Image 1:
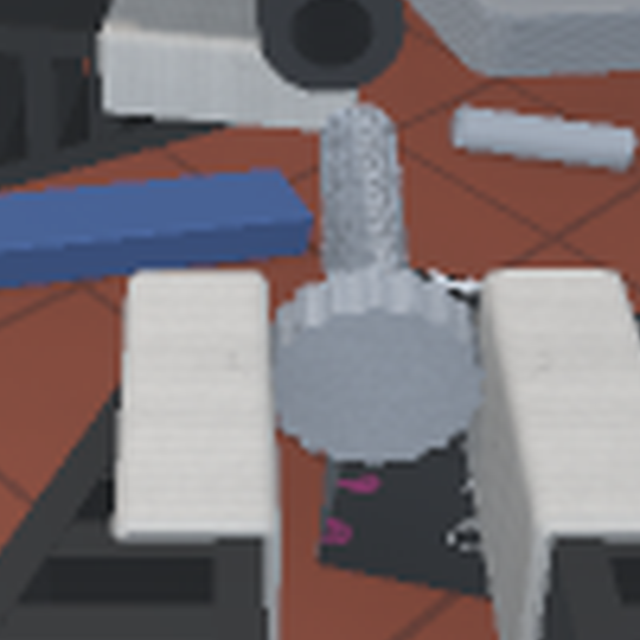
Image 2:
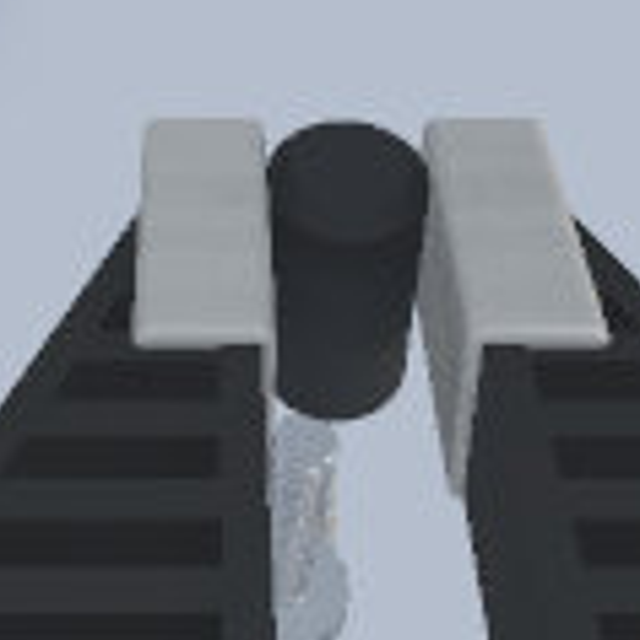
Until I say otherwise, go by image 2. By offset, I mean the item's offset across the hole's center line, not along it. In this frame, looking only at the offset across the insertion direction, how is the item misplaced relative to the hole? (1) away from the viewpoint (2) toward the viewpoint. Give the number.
1
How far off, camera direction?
1.0 mm too far from the camera.
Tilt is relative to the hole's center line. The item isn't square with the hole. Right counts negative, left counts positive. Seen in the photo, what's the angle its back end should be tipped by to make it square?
-4°
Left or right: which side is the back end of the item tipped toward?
Left
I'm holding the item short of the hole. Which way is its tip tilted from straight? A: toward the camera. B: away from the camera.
B
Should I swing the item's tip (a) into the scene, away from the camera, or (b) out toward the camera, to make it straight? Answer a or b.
b
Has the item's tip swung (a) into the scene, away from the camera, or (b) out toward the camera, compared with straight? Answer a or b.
a
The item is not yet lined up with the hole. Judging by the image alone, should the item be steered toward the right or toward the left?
Toward the right
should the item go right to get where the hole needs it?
yes
